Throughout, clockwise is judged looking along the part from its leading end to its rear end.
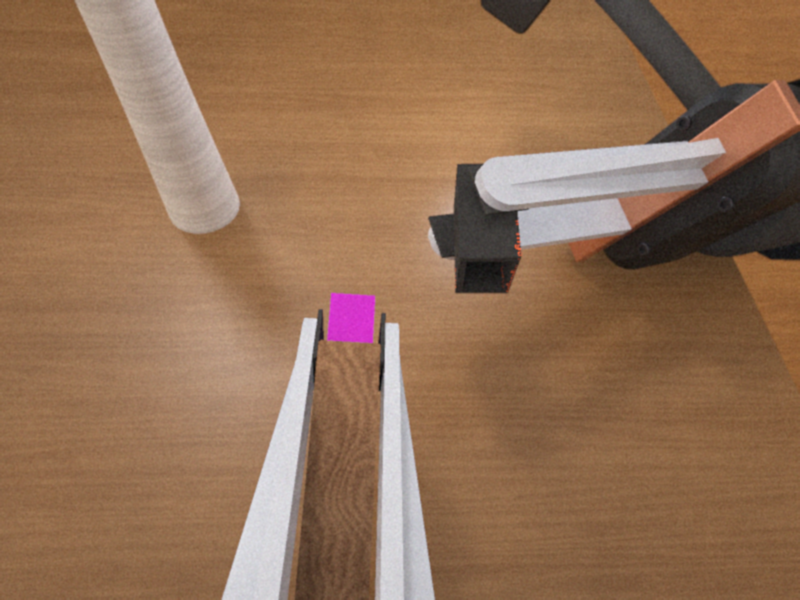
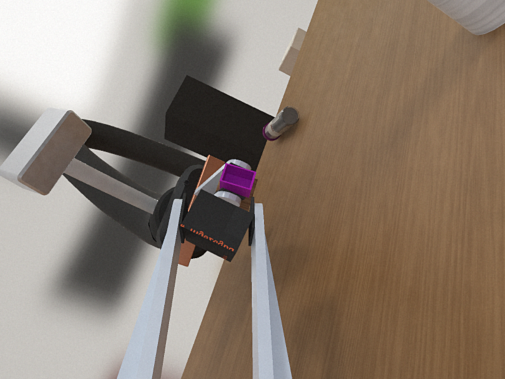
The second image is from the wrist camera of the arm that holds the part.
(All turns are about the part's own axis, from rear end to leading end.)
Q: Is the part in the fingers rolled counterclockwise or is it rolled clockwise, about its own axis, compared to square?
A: counterclockwise

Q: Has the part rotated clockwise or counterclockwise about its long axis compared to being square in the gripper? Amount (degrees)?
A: 23 deg counterclockwise
